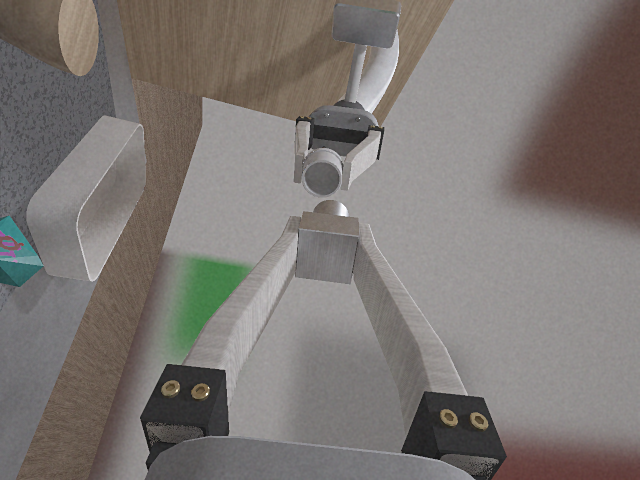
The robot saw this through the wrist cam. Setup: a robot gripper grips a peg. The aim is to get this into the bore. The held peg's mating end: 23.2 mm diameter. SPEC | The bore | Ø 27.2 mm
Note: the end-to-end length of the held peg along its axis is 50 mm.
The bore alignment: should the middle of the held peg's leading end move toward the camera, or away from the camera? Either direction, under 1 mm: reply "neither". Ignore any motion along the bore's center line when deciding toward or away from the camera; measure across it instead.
Toward
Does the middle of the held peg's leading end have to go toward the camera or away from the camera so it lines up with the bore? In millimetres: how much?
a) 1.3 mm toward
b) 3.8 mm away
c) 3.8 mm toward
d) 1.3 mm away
c
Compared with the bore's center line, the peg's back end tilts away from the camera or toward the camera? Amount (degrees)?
1 deg toward
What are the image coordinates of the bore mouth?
[321, 179]
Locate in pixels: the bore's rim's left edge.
[304, 178]
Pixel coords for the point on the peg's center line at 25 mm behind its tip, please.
[328, 234]
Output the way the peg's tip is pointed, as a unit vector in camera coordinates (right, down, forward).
[0.09, -0.48, 0.87]
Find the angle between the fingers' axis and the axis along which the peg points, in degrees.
2
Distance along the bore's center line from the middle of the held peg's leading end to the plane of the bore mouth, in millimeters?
51.7 mm
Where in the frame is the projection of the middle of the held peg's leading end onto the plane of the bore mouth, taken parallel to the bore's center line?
[331, 184]
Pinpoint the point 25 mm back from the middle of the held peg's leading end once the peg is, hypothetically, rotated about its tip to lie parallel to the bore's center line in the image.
[329, 235]
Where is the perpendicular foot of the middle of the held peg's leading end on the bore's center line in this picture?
[318, 209]
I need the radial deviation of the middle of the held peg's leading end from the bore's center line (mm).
8.6
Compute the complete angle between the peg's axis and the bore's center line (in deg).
2
